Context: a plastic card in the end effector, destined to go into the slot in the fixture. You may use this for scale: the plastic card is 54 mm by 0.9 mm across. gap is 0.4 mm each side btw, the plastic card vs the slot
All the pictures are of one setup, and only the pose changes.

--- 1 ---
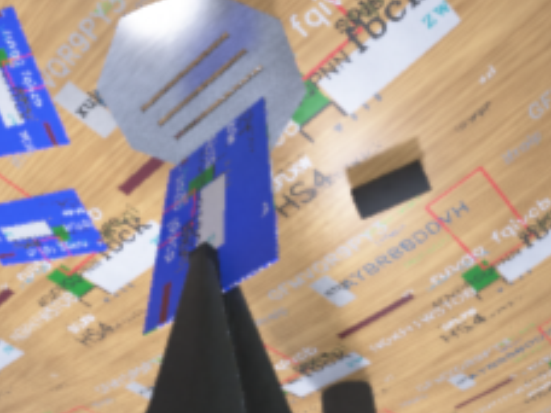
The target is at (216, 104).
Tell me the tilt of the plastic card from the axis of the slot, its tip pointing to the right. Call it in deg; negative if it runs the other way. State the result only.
0
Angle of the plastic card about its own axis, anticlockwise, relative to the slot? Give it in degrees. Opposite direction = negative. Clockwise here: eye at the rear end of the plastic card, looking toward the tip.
0
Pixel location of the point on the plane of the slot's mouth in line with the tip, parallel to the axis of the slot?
(216, 104)
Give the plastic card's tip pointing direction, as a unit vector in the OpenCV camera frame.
[0.09, -0.53, 0.84]

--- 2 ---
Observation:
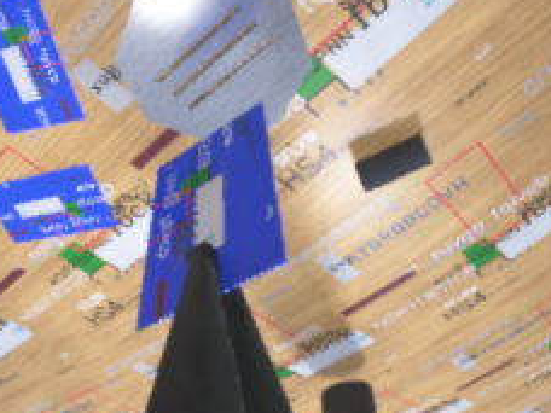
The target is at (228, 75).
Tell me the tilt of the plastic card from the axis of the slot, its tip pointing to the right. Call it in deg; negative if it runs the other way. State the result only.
-2
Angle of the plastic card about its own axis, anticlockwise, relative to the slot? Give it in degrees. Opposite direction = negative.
-7
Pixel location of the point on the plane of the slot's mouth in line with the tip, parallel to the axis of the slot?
(212, 85)
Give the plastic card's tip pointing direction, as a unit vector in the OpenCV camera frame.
[0.05, -0.52, 0.85]

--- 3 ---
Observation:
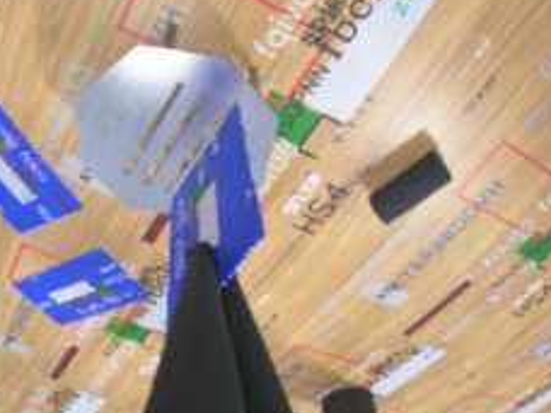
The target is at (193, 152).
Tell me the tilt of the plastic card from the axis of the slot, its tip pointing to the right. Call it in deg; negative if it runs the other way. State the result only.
-4
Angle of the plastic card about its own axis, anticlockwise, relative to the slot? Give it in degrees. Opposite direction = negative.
-1
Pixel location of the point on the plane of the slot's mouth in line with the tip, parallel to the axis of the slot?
(204, 136)
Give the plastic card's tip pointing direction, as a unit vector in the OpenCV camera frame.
[0.02, -0.44, 0.90]

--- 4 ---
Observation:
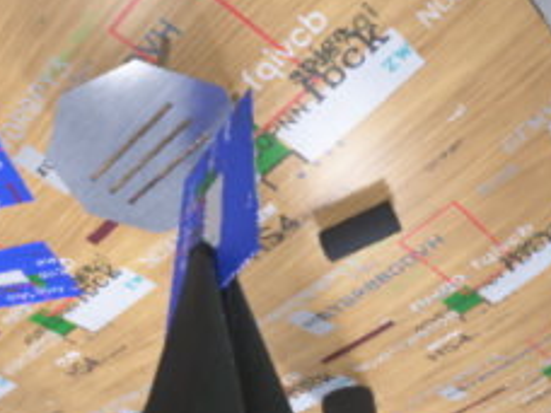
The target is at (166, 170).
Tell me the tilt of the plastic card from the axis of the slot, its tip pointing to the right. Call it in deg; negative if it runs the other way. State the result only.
2
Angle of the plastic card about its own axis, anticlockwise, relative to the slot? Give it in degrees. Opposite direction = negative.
13
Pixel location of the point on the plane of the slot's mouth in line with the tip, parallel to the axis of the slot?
(216, 131)
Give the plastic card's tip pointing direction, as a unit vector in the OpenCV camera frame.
[0.09, -0.53, 0.84]

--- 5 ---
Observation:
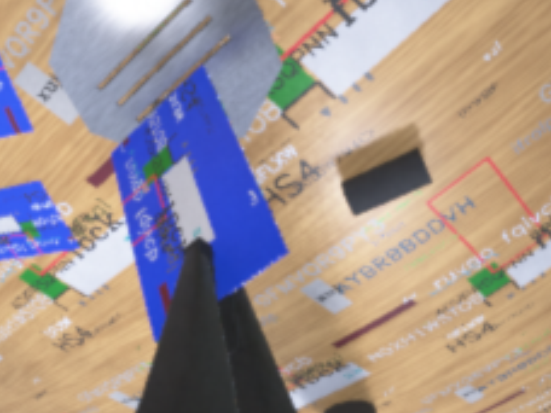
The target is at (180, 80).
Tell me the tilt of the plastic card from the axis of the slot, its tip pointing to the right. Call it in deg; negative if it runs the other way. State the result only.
-22
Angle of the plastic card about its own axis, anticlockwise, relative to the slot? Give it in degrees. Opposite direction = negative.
-1
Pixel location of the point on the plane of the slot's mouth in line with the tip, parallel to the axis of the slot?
(158, 97)
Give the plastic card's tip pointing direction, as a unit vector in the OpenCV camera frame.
[-0.23, -0.66, 0.72]

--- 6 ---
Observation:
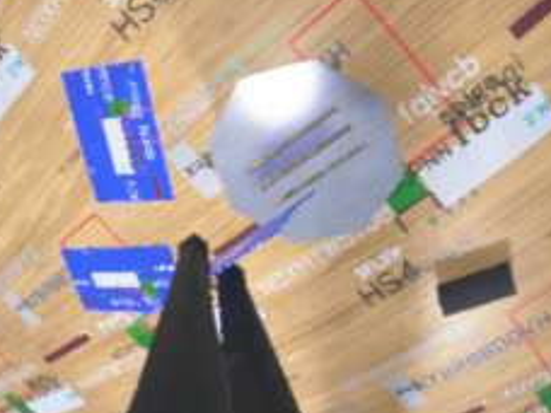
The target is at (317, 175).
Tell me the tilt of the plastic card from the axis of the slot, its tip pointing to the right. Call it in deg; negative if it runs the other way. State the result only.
6
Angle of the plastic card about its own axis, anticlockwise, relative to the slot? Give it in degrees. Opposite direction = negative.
1
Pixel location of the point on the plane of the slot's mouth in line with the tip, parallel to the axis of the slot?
(278, 192)
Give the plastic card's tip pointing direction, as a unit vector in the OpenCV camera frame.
[0.37, -0.01, 0.93]
